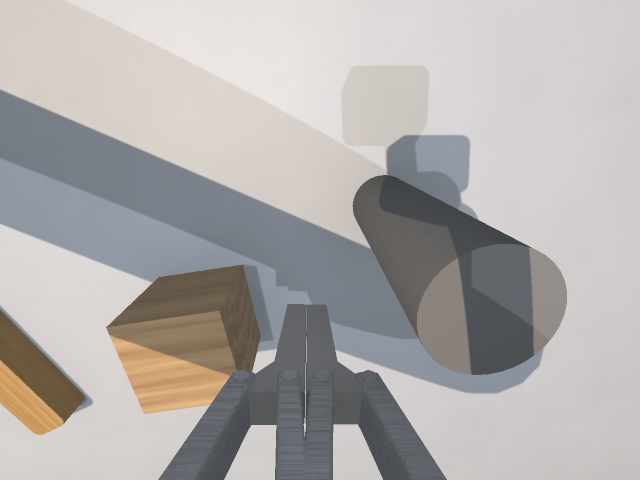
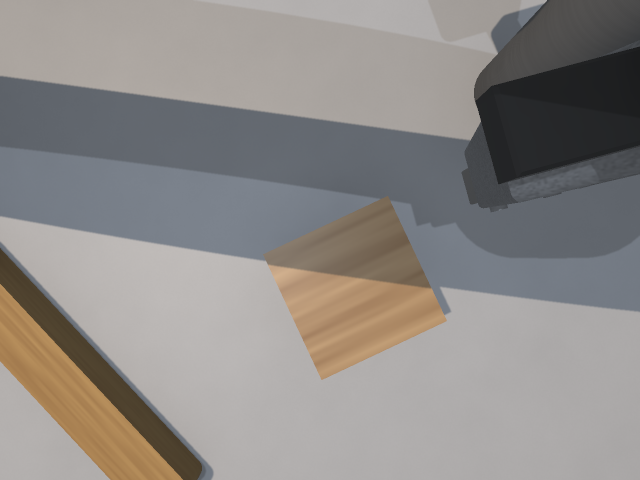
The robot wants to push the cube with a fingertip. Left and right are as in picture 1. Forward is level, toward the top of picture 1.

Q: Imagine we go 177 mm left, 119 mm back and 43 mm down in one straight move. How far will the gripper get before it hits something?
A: About 31 mm
